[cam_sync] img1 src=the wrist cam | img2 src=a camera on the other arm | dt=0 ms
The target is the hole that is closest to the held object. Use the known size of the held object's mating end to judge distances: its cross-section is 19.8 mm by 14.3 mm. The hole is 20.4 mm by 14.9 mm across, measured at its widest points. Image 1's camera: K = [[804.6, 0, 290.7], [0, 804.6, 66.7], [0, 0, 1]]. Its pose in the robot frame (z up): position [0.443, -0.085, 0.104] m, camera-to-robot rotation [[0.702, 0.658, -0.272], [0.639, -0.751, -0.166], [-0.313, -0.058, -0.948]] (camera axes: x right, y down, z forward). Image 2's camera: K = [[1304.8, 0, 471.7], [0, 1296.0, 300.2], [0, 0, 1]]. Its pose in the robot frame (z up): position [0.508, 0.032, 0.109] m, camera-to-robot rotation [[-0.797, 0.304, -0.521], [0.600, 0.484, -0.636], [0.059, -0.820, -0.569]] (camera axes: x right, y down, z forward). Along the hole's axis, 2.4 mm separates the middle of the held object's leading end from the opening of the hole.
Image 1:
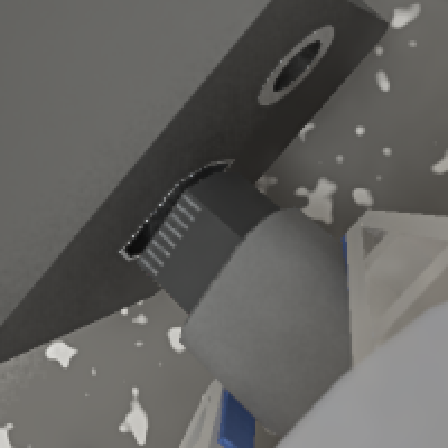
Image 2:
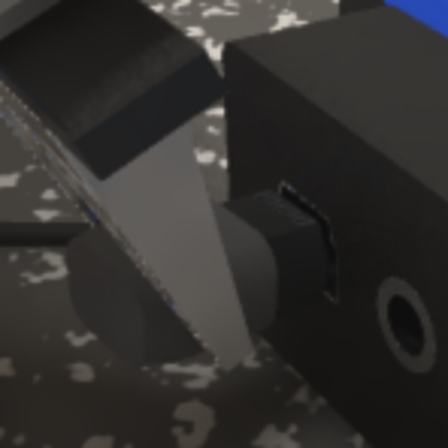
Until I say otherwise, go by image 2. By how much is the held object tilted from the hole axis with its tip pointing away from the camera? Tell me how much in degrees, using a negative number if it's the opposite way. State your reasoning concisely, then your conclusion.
If it were straight, the held object would be seen about 65° from end-on
It's seen about 57° from end-on
Its rear end leans 65 - 57 = 8° nearer to the camera, so its tip points further from the camera
So: 8
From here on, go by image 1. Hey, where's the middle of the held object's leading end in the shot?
(183, 221)
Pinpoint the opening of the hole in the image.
(173, 210)
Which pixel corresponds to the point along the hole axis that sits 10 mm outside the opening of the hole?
(216, 256)
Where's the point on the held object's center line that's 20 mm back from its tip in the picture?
(276, 306)
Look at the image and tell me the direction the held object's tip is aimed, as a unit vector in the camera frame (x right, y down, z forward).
[-0.74, -0.56, 0.36]
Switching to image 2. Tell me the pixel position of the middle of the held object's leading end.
(293, 241)
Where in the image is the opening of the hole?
(305, 238)
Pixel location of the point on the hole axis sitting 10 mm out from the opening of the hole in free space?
(254, 254)
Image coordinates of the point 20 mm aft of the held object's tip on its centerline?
(194, 273)
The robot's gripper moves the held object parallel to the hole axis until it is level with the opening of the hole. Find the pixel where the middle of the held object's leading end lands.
(305, 237)
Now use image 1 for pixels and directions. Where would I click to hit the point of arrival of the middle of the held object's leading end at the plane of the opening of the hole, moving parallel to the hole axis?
(173, 211)
